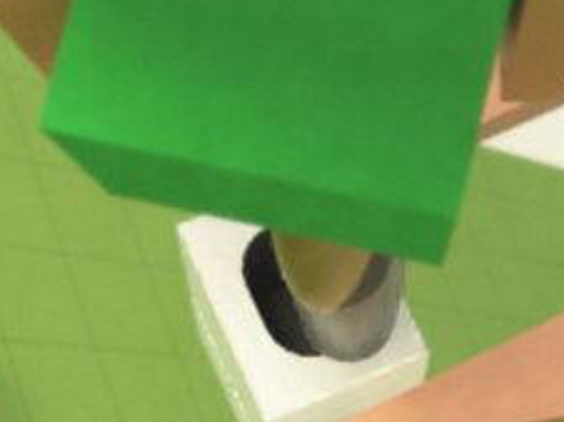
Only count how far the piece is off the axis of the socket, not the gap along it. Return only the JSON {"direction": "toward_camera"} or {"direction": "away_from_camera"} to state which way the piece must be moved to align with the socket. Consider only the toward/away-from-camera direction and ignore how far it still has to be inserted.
{"direction": "away_from_camera"}
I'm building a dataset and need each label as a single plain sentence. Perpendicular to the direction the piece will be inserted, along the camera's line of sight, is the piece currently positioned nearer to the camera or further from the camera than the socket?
It is positioned nearer to the camera.
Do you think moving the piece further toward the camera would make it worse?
Yes
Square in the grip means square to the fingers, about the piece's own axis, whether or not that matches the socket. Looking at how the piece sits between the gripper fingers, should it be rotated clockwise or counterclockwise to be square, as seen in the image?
Counterclockwise
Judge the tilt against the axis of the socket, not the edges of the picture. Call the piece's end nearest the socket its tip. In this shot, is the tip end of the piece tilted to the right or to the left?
It's tilted to the right.
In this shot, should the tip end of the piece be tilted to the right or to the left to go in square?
It should be tilted to the left.
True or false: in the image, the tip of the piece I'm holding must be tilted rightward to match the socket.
False
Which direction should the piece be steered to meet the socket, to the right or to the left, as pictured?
It should be steered to the left.
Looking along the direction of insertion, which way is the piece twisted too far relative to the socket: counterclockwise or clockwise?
clockwise
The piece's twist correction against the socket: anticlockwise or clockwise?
The twist correction is anticlockwise.
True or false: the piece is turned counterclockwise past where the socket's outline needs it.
False
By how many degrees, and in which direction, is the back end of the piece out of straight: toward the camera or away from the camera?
5.7°, toward the camera
